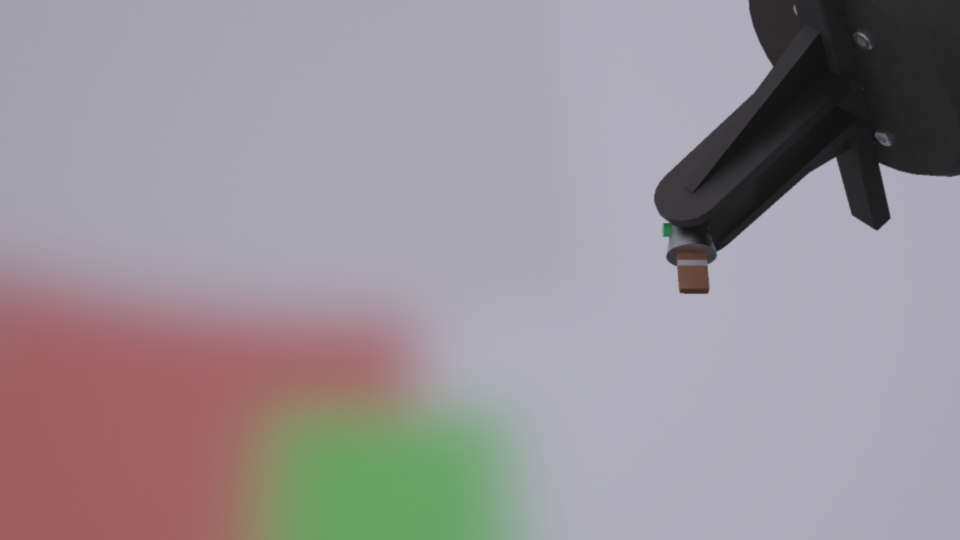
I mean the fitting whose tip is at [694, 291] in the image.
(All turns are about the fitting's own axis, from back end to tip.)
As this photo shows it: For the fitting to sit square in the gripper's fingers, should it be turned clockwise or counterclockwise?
Counterclockwise

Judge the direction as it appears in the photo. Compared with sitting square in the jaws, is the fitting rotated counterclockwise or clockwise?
Clockwise

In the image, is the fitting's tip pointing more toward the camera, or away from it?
Toward

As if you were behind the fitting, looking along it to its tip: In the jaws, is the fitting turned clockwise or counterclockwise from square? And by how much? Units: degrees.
22° counterclockwise
